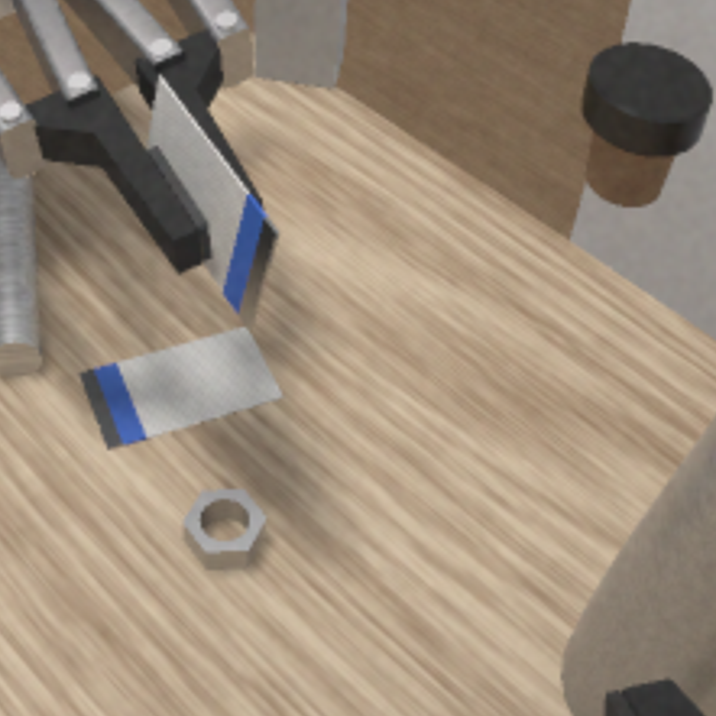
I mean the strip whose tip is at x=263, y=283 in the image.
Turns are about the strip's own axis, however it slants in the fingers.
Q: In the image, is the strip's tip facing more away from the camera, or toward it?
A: toward
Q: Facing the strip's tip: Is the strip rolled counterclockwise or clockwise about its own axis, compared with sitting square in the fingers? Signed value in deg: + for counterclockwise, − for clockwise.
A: -17
